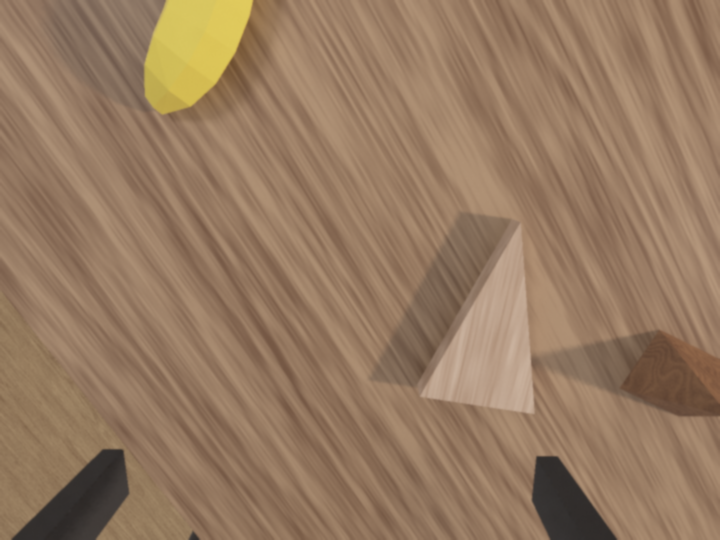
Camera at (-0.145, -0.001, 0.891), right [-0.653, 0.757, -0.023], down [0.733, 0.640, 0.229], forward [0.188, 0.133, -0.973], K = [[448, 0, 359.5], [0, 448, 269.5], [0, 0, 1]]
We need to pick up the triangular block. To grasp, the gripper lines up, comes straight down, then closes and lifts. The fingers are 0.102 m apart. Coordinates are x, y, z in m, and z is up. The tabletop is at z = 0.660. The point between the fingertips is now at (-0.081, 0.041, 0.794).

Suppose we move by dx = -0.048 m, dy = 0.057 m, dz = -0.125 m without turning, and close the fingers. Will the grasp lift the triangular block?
Yes
